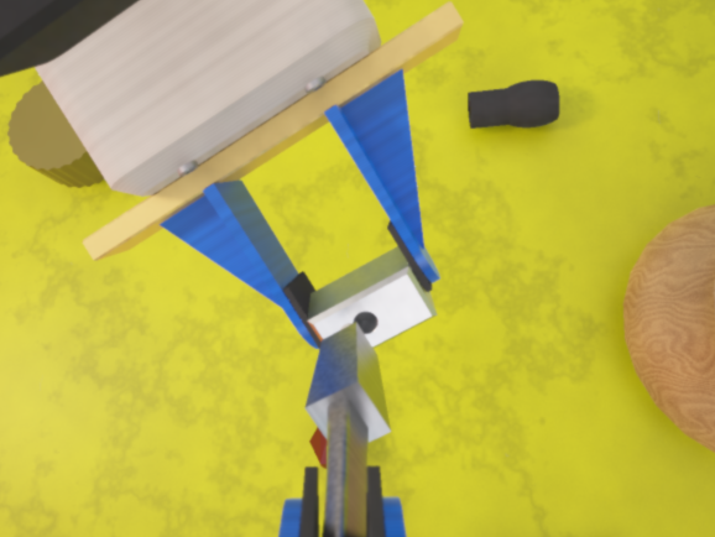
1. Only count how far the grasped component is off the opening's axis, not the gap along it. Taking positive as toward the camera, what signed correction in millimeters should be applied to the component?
-1.6 mm

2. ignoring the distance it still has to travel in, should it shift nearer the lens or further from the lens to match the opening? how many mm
further from the lens, 1.6 mm

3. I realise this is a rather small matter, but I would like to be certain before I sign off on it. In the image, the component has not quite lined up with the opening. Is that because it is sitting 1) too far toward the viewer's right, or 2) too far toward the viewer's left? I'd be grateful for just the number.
2
